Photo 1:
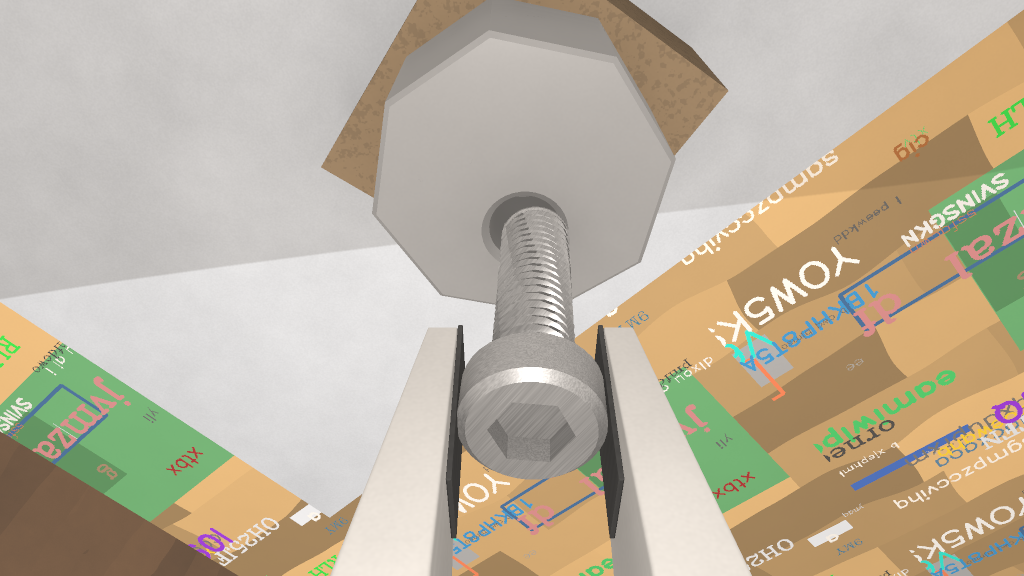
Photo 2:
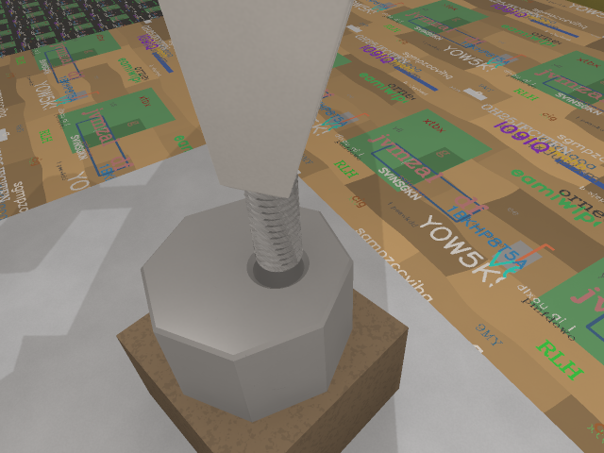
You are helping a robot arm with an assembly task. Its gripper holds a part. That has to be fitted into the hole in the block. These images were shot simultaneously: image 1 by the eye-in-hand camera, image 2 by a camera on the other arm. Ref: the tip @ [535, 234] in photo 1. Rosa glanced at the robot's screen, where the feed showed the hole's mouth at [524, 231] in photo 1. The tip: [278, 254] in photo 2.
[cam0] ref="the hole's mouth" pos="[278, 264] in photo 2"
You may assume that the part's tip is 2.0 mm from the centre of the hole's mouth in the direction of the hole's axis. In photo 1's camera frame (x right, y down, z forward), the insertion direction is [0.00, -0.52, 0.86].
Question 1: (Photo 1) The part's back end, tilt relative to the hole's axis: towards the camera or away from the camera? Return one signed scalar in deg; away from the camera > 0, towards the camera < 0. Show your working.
Tip at [535, 234]
50 mm back along its center line: [532, 371]
If it were straight, that would be at [543, 364]
The difference has a component of 6.4 px away from the camera
At about 4.47 px/mm, that's 6.4 / 4.47 = 1.4 mm
Its back end leans asin(1.4 / 50) = 2° that way, so its tip points towards the camera
So: 2
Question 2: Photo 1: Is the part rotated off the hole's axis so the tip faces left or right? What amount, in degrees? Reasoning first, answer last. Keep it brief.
Tip at [535, 234]
50 mm back along its center line: [532, 371]
If it were straight, that would be at [543, 364]
The difference has a component of 11.2 px left
At about 5.61 px/mm, that's 11.2 / 5.61 = 2.0 mm
Its back end leans asin(2.0 / 50) = 2° that way, so its tip points right
So: 2° right
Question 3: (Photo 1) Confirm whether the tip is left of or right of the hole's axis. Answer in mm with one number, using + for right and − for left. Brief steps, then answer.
Tip at [535, 234], hole at [524, 231]
Gap along the axis ≈ 2.0 mm
Pushed straight in, it lands at [535, 231]
Its miss has a component of 10.4 px right
Scale that way ≈ 4.21 px/mm
Offset = 10.4 / 4.21 = 2.5 mm
So: 2.5
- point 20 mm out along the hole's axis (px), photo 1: [526, 274]
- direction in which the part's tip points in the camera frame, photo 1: [0.04, -0.54, 0.84]
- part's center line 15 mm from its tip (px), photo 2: [275, 222]
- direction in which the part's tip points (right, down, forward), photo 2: [0.04, 0.69, 0.72]
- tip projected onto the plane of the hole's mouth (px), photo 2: [279, 258]
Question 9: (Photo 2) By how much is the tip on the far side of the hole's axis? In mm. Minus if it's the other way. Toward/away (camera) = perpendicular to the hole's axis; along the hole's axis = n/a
2.4
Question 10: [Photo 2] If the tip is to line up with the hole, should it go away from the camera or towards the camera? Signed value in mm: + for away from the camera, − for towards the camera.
-2.4
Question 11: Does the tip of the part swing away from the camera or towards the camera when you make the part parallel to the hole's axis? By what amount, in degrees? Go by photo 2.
3° towards
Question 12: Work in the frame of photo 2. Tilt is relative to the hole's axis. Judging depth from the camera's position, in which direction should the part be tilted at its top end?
Away from the camera's position
